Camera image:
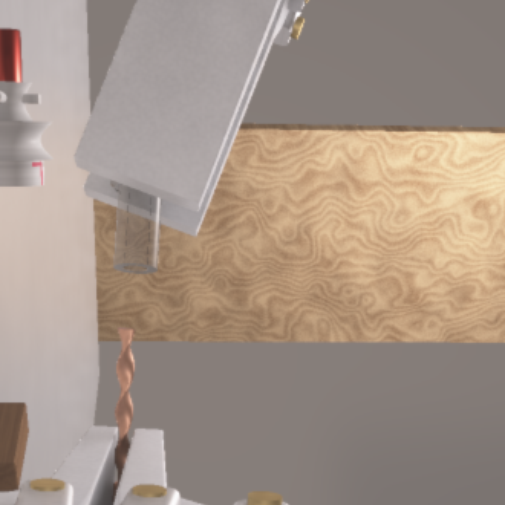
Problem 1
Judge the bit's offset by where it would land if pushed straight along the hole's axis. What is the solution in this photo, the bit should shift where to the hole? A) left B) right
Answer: B
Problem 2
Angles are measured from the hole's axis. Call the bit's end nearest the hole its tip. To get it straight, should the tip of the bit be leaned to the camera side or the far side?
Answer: Lean it 22° to the far side.
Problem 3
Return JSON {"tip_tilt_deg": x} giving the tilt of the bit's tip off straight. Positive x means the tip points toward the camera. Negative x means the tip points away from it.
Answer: {"tip_tilt_deg": 22}
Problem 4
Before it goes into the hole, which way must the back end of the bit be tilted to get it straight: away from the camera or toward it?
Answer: The back end must be tilted 22° toward the camera.
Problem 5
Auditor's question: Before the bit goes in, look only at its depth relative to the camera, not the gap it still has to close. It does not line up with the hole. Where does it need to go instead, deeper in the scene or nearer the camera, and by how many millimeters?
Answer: Nearer the camera, 3.4 mm
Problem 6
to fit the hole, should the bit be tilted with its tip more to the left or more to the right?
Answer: right
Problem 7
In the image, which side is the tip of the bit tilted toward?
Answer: Left
